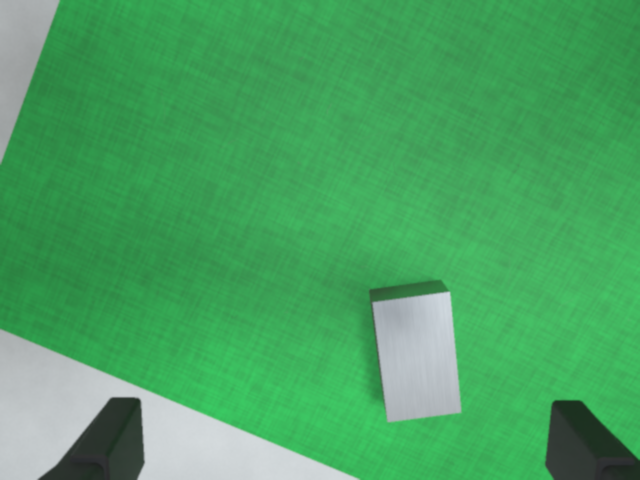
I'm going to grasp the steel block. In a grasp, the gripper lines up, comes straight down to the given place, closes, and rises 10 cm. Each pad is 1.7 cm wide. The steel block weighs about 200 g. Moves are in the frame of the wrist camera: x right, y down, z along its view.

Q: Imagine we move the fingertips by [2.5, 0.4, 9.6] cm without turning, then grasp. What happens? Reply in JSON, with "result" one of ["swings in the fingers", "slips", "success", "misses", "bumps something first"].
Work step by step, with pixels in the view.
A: Open fingertips: [272, 367] and [522, 369]
Their height above the table: 0.7 cm
Way in: clear.
The fingers overlap it by 0.9 cm from their tips.
Width at the pads: 3.0 cm
Once gripped, the pads press on it head-on.
Weight: about 200 g
Center of mass: [414, 350], 0.9 cm horizontally from the middle of where it's gripped
The pads can hold that.
Answer: {"result": "success"}

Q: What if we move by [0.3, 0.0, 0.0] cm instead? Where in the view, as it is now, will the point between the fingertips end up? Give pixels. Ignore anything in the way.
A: [358, 432]
